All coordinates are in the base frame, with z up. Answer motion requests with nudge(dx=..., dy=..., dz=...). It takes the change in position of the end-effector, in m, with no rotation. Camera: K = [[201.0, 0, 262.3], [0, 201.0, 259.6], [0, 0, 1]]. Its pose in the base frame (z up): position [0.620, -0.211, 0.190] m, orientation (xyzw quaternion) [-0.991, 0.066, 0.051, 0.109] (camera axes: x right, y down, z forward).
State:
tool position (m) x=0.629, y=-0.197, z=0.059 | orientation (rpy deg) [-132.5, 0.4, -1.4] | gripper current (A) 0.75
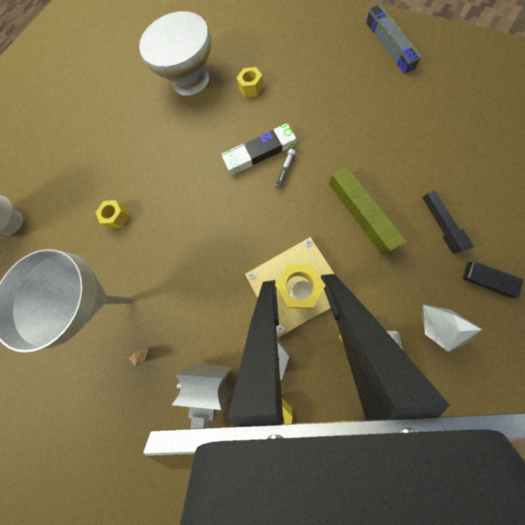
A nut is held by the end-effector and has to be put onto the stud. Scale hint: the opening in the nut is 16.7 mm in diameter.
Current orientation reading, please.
[-132.5, 0.4, -1.4]

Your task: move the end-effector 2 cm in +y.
nudge(dx=0.000, dy=0.020, dz=0.000)
